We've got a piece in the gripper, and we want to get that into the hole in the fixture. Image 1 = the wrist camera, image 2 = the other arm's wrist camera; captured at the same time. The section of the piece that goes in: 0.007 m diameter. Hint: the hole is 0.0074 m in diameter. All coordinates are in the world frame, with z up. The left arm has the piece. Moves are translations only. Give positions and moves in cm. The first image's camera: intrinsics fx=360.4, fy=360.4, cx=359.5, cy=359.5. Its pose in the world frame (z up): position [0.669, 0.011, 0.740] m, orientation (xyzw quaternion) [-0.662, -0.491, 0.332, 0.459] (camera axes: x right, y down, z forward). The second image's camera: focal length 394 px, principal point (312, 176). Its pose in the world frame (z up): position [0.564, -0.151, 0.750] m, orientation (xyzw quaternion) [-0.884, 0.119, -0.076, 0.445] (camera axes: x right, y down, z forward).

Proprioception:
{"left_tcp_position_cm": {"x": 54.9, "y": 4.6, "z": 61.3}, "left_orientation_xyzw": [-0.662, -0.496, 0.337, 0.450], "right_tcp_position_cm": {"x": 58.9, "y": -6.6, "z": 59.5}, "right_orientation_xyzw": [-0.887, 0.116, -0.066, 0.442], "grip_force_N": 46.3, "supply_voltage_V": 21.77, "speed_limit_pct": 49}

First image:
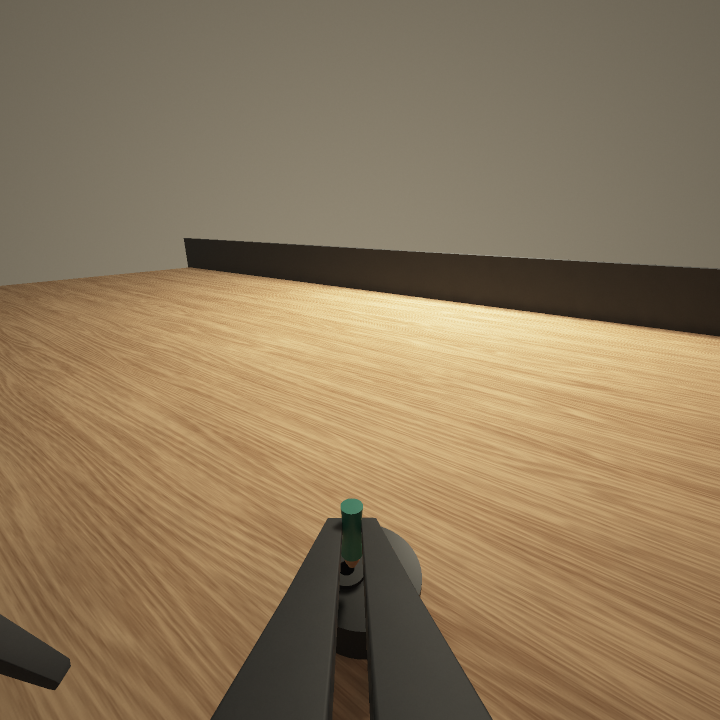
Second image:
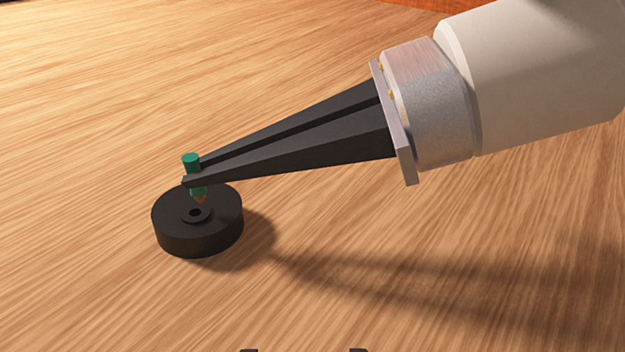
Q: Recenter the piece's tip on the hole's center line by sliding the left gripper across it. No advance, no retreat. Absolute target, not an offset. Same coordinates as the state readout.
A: {"x": 54.5, "y": 4.5, "z": 61.3}
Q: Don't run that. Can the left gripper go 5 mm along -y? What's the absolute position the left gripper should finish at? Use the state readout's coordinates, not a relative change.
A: {"x": 54.9, "y": 4.1, "z": 61.3}
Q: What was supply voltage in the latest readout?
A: 21.77 V
